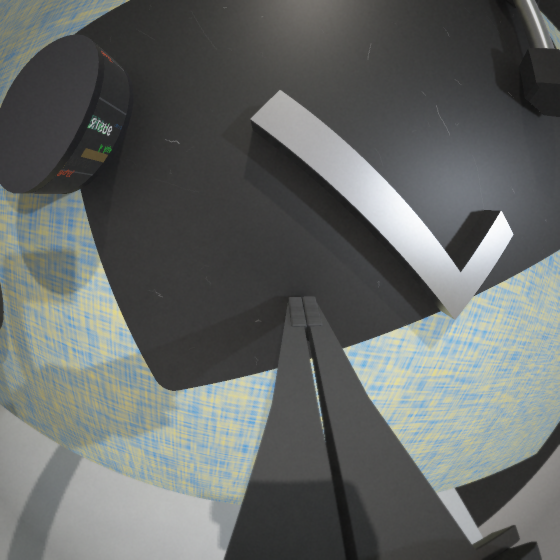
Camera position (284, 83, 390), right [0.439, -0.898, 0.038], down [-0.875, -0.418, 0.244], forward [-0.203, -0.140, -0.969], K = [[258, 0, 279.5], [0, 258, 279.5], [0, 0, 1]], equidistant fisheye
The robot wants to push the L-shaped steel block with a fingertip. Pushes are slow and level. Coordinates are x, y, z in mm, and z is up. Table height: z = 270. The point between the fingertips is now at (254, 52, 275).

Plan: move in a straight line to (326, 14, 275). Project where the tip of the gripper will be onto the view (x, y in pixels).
(430, 210)

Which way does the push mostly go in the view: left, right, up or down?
right

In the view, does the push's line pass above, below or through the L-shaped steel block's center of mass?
Through it

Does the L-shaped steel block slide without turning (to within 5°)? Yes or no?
Yes

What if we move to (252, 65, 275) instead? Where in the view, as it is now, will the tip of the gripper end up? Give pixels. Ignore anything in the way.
(276, 297)

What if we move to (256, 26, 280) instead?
(351, 325)

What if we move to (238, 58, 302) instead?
(277, 355)

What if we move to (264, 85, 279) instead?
(246, 256)
